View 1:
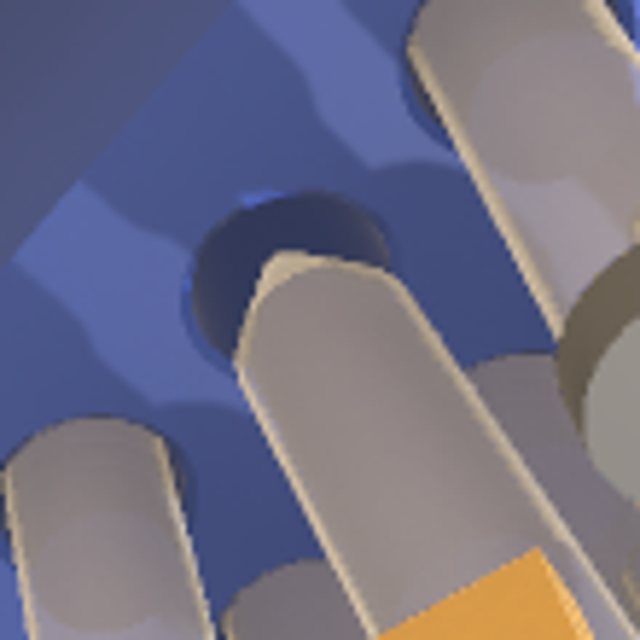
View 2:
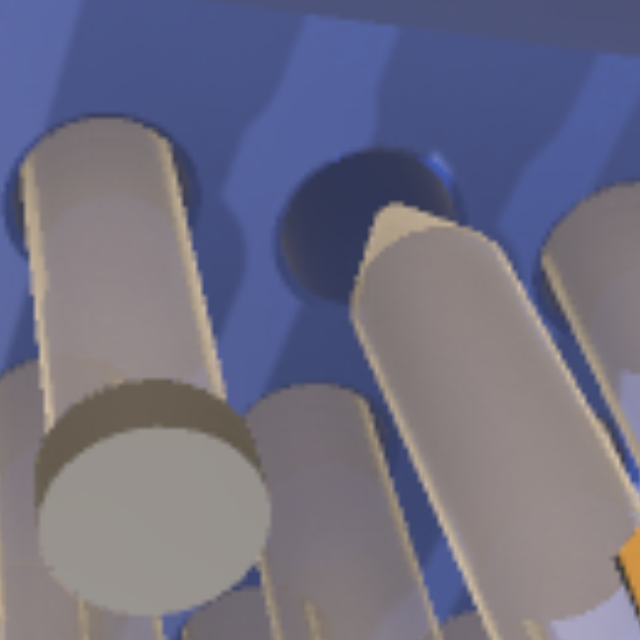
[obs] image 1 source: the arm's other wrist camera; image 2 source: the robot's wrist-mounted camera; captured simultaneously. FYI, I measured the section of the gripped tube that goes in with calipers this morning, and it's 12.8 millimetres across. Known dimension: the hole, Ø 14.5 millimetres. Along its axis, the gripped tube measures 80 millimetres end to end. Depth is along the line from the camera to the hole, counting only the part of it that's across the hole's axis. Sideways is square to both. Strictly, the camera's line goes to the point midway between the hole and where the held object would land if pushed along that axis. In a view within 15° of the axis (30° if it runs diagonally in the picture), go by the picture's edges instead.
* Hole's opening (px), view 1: (293, 290)
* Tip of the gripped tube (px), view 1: (284, 272)
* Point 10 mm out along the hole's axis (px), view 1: (320, 363)
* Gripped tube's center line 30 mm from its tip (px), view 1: (412, 490)
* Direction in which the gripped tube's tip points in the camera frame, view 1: [-0.13, -0.54, 0.83]
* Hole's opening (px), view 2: (369, 235)
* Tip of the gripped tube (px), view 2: (393, 221)
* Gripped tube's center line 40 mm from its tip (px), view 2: (544, 523)
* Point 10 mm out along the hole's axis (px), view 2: (391, 296)
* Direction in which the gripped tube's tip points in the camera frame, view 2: [-0.14, -0.63, 0.77]
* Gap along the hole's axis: 1.4 mm
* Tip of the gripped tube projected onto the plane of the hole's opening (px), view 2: (390, 212)
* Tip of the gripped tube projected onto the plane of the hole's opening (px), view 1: (281, 262)

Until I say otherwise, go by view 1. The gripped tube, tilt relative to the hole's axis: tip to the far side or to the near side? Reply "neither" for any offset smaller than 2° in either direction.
neither

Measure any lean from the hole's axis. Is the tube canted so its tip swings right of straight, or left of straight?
Left

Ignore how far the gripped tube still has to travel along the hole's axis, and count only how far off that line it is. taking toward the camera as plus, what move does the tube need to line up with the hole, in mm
-2.5 mm

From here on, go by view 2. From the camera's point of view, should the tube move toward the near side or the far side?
Toward the far side.

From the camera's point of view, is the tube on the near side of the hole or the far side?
The near side.

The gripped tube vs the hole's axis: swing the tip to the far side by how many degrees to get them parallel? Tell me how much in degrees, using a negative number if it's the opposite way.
+4
